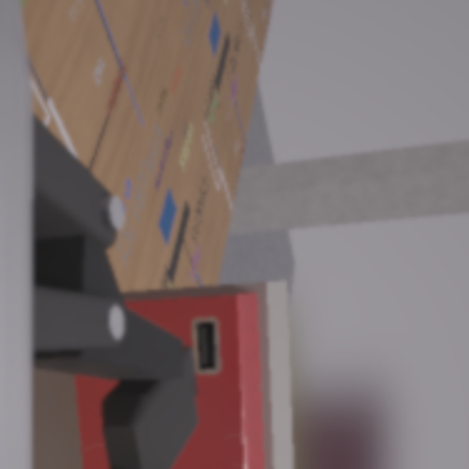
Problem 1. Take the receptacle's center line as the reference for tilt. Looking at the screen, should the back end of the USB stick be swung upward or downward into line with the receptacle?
upward
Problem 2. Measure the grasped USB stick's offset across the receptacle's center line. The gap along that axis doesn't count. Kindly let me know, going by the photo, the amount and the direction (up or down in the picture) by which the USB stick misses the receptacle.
Down, 3.8 mm
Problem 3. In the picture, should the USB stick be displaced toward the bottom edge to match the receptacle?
No
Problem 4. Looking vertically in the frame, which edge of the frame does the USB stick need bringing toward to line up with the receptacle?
The top edge
